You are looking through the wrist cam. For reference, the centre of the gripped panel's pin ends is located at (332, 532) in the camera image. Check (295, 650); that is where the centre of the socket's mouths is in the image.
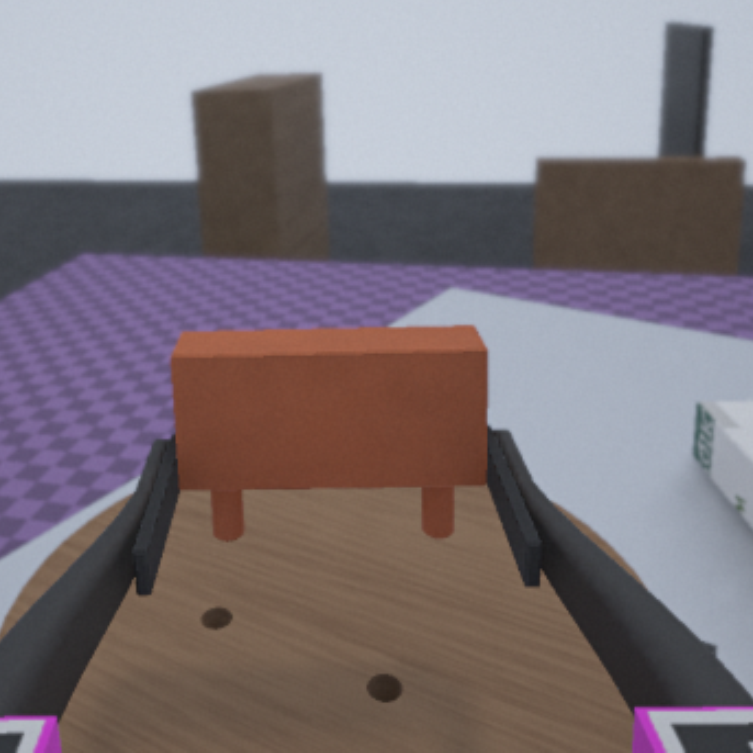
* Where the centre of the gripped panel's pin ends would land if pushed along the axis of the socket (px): (338, 663)
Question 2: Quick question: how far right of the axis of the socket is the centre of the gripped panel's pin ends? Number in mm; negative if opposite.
8
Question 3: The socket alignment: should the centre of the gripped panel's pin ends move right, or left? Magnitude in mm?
8 mm left
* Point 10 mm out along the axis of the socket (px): (293, 606)
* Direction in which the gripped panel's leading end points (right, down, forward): [0.04, 0.98, 0.22]
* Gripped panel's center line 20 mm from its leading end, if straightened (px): (328, 431)
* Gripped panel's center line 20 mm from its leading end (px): (330, 430)
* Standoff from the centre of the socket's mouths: 28 mm
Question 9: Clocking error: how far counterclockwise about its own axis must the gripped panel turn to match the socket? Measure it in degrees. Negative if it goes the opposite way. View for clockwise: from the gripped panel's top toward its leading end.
-30
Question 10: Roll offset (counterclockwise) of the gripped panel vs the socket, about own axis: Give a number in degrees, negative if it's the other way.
30
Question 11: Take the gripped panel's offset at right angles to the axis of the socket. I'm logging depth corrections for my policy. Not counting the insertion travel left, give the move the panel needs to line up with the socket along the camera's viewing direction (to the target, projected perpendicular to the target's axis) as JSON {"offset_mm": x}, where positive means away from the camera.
{"offset_mm": 4}
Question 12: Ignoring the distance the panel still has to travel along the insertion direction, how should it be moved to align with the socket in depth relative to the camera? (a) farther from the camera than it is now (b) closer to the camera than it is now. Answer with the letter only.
a
